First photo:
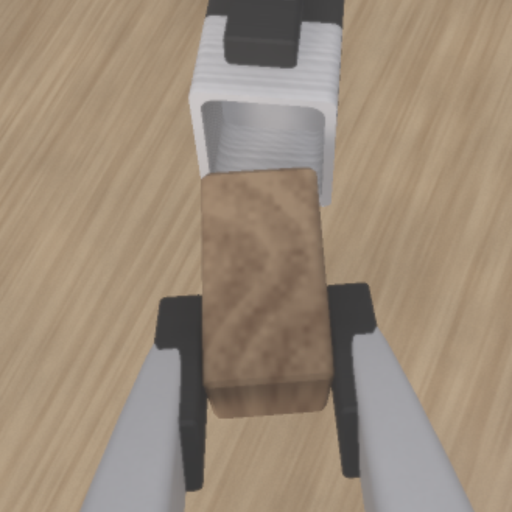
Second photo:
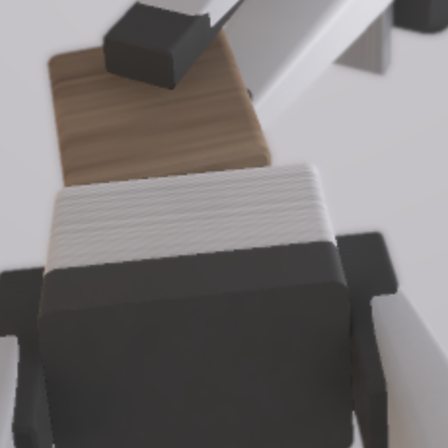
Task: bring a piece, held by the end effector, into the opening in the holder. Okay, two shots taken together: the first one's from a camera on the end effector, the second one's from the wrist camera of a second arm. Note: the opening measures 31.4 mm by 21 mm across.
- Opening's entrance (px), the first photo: [264, 153]
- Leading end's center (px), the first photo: [260, 200]
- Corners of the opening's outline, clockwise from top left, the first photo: [199, 98], [325, 108], [321, 201], [212, 193]
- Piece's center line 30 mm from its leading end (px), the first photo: [269, 385]
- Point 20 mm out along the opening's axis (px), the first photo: [250, 259]
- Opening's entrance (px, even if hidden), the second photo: [193, 253]
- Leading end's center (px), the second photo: [175, 219]
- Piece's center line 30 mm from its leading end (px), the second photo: [142, 90]
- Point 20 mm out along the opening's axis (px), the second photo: [188, 170]
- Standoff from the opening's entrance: 8.0 mm
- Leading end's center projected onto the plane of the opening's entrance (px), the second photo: [176, 255]
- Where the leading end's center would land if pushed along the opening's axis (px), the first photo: [265, 160]
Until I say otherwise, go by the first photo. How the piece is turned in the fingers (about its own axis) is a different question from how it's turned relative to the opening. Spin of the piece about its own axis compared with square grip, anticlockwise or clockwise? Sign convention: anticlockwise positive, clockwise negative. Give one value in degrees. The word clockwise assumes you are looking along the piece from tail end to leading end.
-1.0
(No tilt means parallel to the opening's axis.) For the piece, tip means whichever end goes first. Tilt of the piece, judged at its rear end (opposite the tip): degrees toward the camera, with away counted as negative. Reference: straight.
-7.5°
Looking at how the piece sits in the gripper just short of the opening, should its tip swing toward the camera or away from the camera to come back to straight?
Its tip should swing 7.5° away from the camera.
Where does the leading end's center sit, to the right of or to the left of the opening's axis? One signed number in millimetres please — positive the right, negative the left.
0.3
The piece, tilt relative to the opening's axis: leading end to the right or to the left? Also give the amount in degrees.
Left, 9.9°
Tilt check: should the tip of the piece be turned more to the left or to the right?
right
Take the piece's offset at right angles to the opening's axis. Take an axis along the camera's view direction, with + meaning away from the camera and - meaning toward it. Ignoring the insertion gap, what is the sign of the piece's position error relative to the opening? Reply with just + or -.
+
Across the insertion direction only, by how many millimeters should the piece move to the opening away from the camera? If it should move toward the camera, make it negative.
-2.3 mm
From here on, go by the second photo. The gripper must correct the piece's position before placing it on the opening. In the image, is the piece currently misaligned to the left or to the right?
To the left
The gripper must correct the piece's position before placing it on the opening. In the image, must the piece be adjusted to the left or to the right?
To the right
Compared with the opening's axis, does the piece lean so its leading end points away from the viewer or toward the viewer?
Away
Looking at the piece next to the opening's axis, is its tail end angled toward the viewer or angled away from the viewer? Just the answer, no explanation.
Toward
